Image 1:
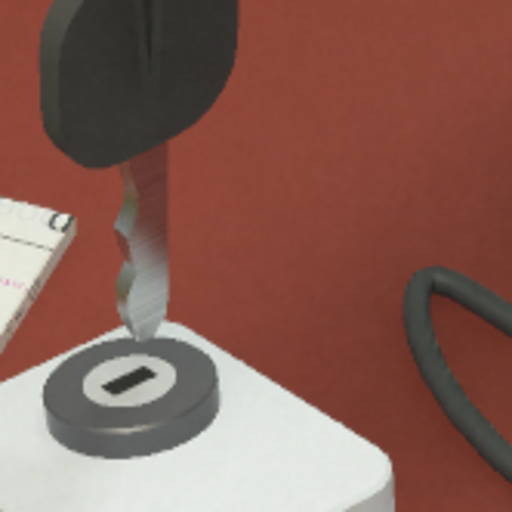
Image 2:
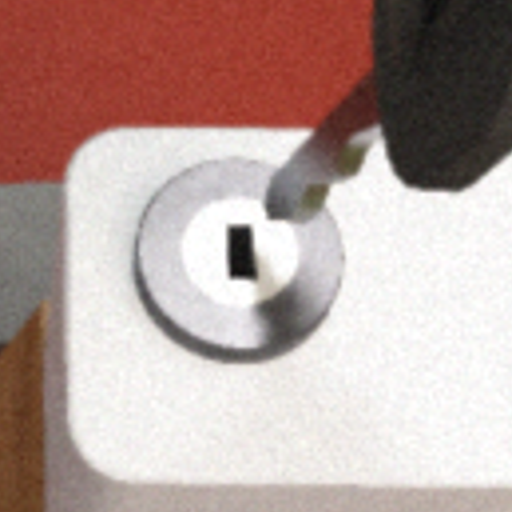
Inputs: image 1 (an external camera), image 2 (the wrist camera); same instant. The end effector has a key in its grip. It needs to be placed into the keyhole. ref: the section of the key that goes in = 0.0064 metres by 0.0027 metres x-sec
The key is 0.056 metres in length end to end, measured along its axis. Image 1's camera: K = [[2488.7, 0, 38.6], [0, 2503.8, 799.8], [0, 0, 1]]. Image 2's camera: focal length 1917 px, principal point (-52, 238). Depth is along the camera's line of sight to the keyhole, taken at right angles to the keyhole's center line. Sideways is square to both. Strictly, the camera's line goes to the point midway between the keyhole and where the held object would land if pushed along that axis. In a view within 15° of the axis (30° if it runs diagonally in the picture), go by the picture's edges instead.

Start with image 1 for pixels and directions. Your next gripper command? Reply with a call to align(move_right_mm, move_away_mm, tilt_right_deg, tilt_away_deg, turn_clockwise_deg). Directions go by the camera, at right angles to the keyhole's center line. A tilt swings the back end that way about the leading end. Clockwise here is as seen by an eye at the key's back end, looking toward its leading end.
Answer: align(-2.3, 1.8, -6, 12, 2)
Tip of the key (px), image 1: (140, 334)
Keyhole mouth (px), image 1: (129, 381)
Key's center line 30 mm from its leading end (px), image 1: (140, 143)
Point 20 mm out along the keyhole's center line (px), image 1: (110, 245)
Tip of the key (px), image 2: (275, 215)
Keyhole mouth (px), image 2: (240, 251)
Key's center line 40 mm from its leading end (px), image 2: (441, 46)
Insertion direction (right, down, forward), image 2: [0.00, 0.39, 0.92]
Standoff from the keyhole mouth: 8 mm
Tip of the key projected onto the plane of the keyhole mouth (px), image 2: (264, 243)
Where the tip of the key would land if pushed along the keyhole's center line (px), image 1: (147, 385)
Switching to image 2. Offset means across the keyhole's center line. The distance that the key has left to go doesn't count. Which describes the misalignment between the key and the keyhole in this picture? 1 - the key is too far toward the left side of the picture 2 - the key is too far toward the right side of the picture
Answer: 2
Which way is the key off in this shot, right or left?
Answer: It's off to the right.
